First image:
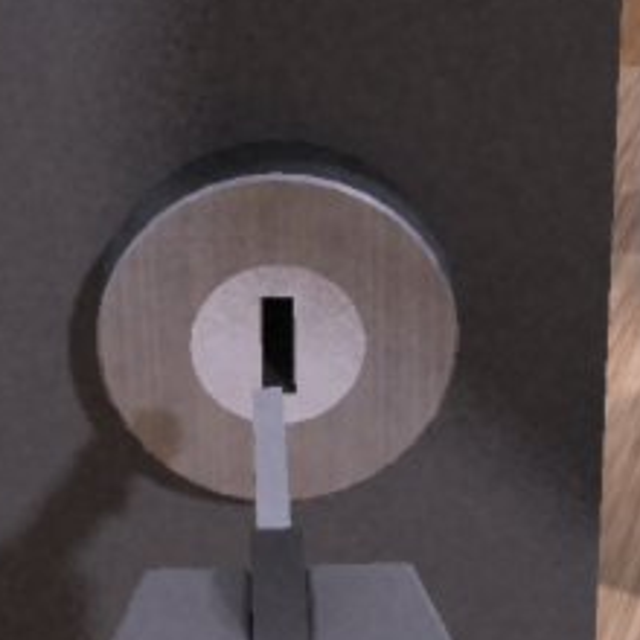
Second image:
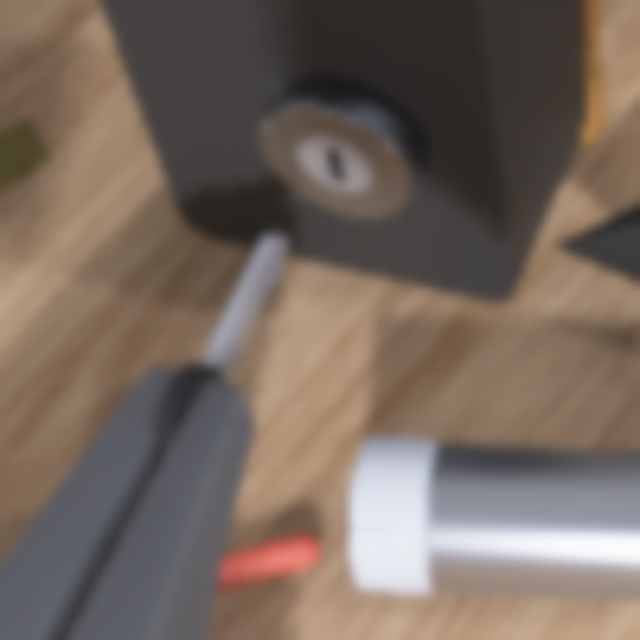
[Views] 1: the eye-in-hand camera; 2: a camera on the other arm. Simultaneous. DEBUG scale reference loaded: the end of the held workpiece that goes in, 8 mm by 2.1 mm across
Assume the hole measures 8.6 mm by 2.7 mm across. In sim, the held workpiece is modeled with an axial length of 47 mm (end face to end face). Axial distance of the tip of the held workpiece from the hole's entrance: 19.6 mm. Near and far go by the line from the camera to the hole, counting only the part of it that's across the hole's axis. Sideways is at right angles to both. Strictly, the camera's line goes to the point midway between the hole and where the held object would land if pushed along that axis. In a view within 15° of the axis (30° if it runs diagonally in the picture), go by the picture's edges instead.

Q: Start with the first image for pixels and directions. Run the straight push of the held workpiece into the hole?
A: No. Shift the held workpiece 1.0 mm right and 3.2 mm away from the camera. Then slide it straight in.

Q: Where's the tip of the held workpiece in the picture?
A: (267, 419)

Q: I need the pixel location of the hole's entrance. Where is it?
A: (278, 345)

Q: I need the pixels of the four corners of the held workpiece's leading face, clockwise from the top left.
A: (252, 404), (281, 403), (282, 433), (253, 434)

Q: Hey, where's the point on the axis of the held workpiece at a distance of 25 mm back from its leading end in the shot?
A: (276, 591)

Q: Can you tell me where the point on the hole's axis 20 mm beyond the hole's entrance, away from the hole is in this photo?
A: (281, 460)

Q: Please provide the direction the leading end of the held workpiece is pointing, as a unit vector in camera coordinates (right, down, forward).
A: [-0.04, -0.49, 0.87]

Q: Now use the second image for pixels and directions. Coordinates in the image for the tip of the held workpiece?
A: (281, 239)

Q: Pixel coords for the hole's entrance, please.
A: (335, 164)

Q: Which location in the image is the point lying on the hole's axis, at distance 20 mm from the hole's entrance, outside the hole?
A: (289, 254)

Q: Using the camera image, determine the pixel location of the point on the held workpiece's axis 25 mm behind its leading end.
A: (221, 362)

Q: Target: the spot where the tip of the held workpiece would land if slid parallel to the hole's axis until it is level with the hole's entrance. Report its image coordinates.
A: (327, 151)

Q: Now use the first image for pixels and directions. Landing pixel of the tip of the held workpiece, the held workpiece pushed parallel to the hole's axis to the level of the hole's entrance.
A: (265, 308)

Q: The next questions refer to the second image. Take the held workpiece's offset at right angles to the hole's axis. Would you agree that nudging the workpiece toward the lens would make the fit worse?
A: Yes

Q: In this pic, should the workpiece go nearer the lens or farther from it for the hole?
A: Farther
